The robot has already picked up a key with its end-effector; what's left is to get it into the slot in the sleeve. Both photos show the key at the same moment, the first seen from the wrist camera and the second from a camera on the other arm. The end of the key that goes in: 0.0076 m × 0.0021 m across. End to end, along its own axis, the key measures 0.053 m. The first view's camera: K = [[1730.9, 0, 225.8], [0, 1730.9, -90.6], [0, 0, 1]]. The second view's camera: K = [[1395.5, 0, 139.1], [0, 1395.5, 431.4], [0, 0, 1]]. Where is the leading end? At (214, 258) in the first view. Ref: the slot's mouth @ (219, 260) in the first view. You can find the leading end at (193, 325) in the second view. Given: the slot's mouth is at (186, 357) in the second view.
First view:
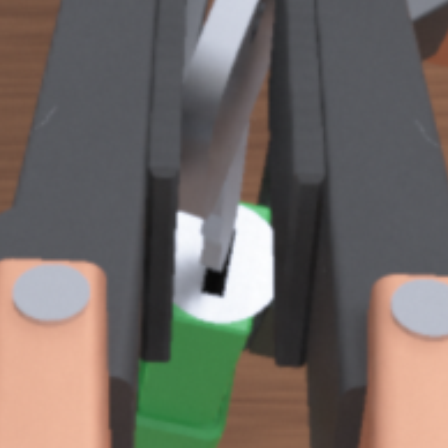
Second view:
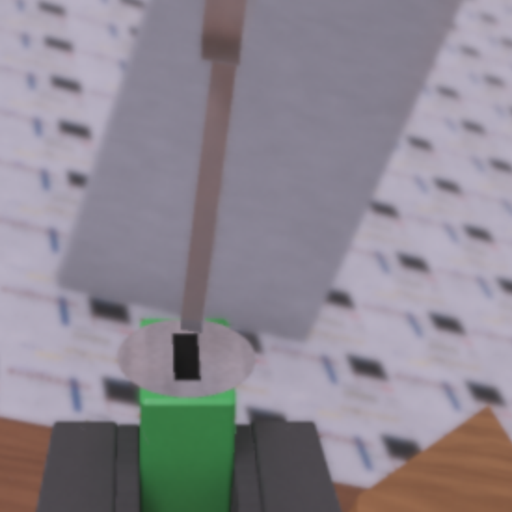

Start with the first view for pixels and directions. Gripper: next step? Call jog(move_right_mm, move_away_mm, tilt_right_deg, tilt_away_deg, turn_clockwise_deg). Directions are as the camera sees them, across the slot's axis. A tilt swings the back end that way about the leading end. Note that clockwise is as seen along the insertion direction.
jog(0.5, 1.2, 5, 0, -9)
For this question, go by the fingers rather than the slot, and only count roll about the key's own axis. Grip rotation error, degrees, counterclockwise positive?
-17.7°
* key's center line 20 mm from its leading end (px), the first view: (223, 171)
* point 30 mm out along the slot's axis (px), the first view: (260, 133)
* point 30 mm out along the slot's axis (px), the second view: (193, 63)
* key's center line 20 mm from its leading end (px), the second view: (217, 135)
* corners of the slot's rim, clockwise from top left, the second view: (172, 334), (198, 334), (200, 381), (173, 381)
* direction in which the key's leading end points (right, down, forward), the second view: [-0.08, 0.79, 0.61]
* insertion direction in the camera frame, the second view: [0.00, 0.80, 0.61]
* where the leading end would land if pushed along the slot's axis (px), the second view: (192, 350)
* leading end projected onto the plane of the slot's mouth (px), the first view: (211, 269)
